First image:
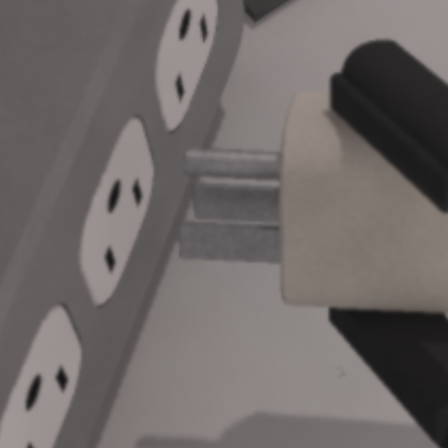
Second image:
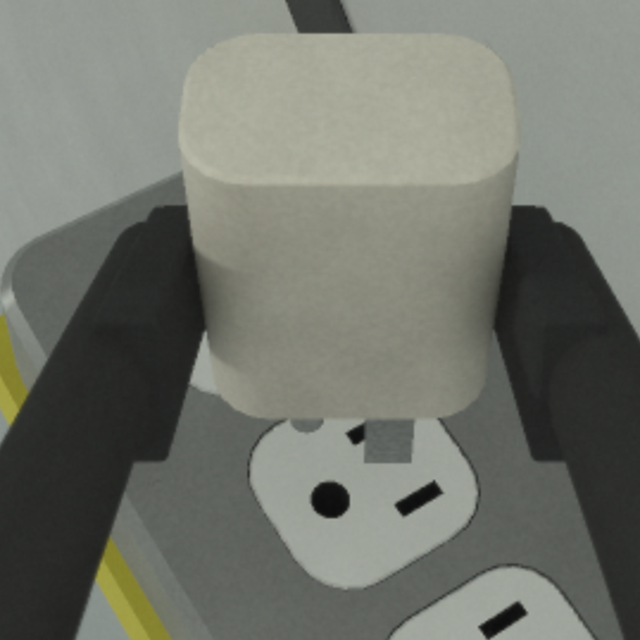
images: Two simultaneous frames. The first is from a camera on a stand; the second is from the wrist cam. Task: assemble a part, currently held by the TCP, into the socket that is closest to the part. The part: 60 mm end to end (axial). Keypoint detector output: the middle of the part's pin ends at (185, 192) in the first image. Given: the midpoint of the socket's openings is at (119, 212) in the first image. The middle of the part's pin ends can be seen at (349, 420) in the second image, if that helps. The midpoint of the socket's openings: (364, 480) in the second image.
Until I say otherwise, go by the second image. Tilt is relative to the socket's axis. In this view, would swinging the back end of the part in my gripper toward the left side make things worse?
Yes
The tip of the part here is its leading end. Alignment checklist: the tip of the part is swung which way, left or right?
right
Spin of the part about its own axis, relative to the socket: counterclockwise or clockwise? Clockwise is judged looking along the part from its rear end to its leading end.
clockwise
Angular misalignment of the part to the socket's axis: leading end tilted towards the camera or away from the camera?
towards
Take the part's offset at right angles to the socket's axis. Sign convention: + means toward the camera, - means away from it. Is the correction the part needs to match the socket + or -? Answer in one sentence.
The correction is +.
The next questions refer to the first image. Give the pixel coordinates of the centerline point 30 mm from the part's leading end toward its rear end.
(366, 201)
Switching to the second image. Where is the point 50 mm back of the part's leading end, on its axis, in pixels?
(349, 165)
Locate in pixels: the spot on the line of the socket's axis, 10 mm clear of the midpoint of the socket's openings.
(375, 453)
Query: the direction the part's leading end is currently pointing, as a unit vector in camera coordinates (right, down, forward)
[0.00, 0.63, 0.78]
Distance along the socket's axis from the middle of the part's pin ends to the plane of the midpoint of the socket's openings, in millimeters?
9 mm
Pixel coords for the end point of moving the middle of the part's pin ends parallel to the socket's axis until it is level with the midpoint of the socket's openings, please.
(341, 445)
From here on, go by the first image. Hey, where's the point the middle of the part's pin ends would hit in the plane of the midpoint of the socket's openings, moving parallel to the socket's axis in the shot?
(132, 180)
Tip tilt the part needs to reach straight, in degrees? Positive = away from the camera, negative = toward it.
+3°
